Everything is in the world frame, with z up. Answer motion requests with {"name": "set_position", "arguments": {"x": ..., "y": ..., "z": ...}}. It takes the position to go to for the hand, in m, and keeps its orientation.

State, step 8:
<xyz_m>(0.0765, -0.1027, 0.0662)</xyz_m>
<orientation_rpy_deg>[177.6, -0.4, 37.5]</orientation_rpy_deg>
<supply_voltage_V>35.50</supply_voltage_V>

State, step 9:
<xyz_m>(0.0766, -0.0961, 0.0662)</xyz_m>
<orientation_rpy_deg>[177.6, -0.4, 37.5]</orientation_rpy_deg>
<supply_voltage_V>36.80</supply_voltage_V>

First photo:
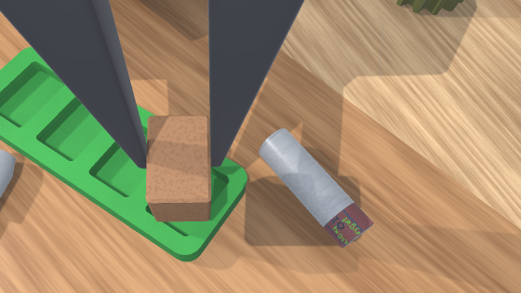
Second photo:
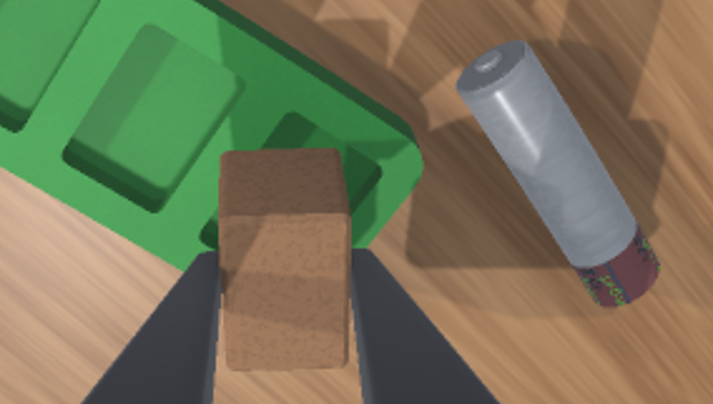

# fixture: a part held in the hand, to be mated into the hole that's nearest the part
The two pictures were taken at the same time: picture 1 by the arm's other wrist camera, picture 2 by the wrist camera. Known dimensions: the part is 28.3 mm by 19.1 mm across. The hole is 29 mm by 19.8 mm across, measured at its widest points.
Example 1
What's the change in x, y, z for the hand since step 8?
(0.0001, 0.0066, 0.0000)

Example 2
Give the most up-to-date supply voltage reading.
36.80 V

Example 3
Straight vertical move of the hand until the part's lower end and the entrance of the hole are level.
{"name": "set_position", "arguments": {"x": 0.0766, "y": -0.0961, "z": 0.0588}}
